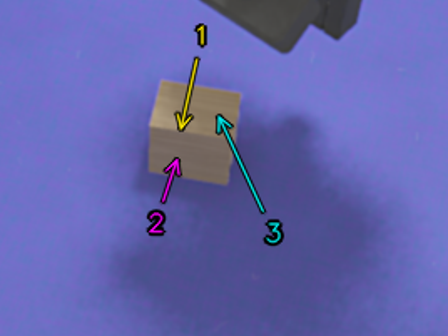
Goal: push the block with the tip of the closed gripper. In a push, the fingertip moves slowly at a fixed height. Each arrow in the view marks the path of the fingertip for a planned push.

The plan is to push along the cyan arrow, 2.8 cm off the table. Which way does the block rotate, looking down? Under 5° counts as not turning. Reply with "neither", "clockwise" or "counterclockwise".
counterclockwise
